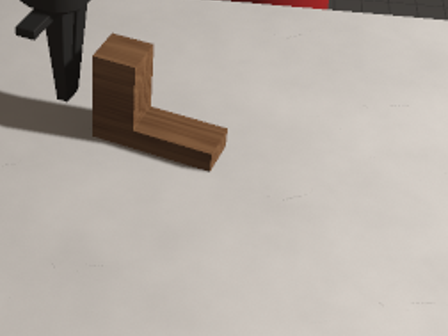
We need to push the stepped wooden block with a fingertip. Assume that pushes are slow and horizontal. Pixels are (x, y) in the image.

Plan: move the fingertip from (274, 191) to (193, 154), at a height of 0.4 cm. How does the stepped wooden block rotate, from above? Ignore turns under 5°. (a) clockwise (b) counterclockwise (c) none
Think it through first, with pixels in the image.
In the image, it goes mostly left.
The center of mass is at (139, 105). Projected to the push's height, it's at (138, 129).
The push's line passes through the center of mass.
Pushing left, through the center of mass, slides it with almost no turn.
Answer: c
